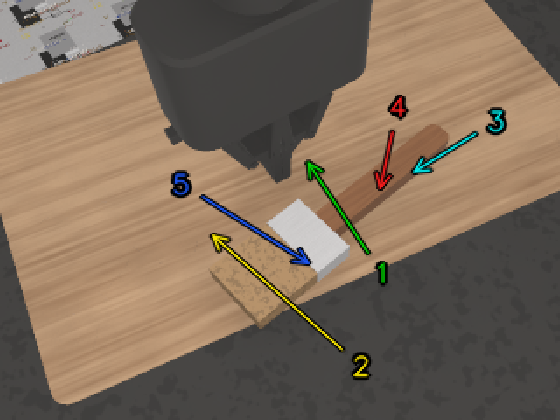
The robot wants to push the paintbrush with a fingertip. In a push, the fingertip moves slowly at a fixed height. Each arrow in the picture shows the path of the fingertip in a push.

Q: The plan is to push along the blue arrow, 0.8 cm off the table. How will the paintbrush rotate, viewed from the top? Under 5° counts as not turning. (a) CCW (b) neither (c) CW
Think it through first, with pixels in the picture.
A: The push goes from [202, 197] to [308, 262].
In the picture, it goes mostly right.
The center of mass is at [324, 227].
The push's line passes below the center of mass.
Pushing right, below the center of mass, turns it counterclockwise.
Answer: a
